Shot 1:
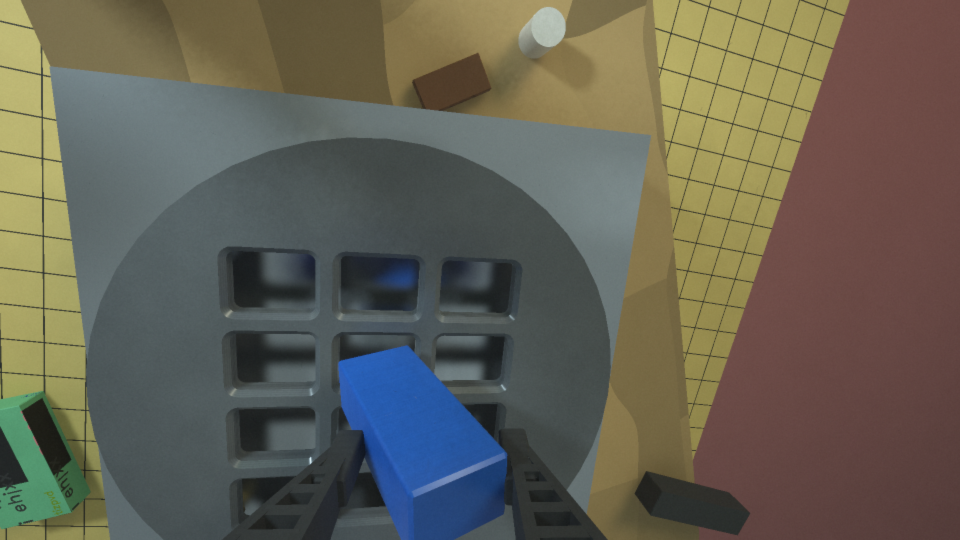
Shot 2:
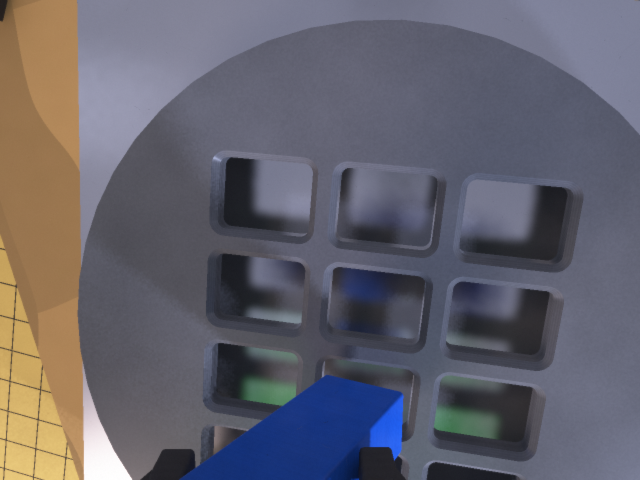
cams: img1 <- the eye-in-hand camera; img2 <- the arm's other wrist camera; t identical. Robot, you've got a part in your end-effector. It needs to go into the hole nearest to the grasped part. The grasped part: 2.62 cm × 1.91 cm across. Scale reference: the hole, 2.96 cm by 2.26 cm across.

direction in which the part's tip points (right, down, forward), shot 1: [-0.50, -0.24, 0.83]
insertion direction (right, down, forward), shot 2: [0.15, -0.19, 0.97]
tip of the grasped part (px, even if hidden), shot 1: (375, 375)
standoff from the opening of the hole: 8 mm
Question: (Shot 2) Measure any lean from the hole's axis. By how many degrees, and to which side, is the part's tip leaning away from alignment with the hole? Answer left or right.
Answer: 20 degrees, right
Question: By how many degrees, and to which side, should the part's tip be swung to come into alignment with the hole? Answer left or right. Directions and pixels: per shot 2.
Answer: 20 degrees, left
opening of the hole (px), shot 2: (364, 398)
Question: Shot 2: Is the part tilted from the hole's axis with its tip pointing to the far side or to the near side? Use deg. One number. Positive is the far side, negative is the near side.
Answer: 0
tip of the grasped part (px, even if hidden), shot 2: (362, 411)
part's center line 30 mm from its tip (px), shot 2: (313, 459)
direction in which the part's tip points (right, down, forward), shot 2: [0.48, -0.12, 0.87]
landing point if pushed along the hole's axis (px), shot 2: (364, 398)
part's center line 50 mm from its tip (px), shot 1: (432, 462)
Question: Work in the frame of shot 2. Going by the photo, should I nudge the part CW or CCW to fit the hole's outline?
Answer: Nudge it 5° CW.
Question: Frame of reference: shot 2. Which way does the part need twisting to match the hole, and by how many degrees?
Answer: Clockwise, 5°
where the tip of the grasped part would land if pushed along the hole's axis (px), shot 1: (376, 364)
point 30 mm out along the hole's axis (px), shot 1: (371, 407)
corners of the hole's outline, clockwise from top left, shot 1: (337, 336), (416, 337), (413, 390), (336, 391)
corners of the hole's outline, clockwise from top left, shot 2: (322, 359), (415, 373), (407, 437), (316, 423)
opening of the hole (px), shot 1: (376, 364)
